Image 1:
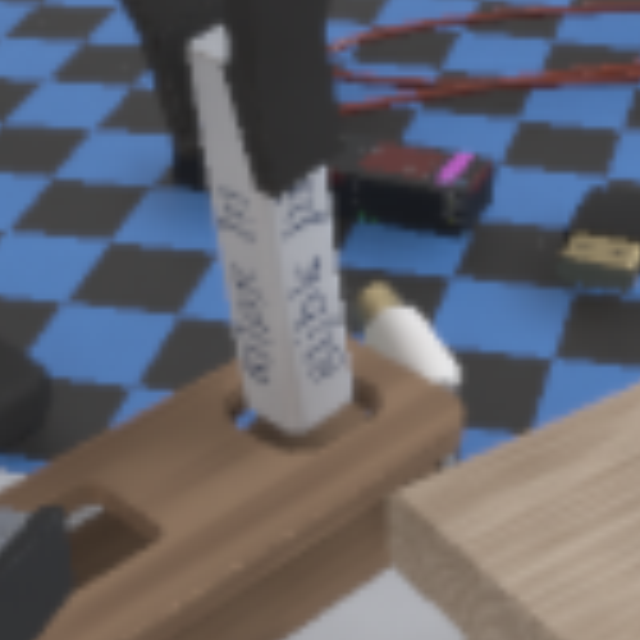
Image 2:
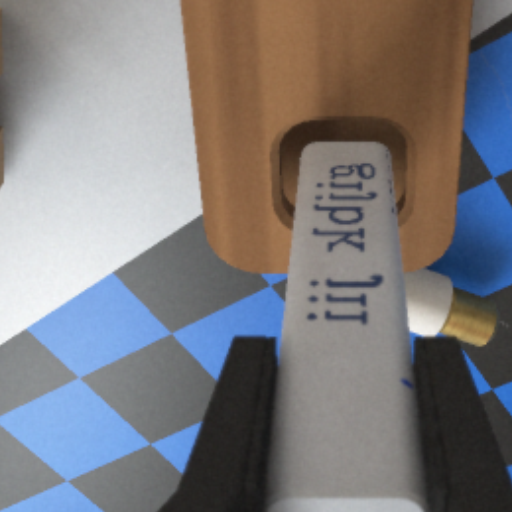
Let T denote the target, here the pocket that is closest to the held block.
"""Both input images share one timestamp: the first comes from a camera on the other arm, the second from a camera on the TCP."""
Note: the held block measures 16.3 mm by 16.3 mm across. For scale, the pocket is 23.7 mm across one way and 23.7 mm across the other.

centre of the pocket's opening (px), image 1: (303, 403)
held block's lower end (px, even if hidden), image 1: (299, 400)
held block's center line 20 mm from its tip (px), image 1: (286, 315)
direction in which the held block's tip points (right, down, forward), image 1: [0.00, 0.78, 0.63]
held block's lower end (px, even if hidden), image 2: (345, 180)
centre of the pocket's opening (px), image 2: (343, 179)
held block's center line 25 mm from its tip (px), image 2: (345, 257)
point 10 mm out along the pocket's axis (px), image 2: (343, 211)
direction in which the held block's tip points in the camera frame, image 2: [0.00, -0.41, 0.91]
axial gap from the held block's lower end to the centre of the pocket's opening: 0.9 mm
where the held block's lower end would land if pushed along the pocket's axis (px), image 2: (345, 177)
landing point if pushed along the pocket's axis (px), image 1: (300, 403)
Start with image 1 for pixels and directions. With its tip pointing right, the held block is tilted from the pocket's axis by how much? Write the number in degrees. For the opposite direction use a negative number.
4
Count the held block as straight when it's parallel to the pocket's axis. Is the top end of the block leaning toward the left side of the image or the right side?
Left side
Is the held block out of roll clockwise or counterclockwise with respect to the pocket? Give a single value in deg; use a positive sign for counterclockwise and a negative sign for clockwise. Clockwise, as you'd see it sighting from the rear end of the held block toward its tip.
0
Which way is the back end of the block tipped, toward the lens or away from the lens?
Toward the lens
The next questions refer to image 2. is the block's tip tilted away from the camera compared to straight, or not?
yes
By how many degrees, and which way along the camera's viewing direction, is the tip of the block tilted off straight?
5° away from the camera
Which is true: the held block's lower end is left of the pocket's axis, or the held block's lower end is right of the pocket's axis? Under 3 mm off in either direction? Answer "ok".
ok
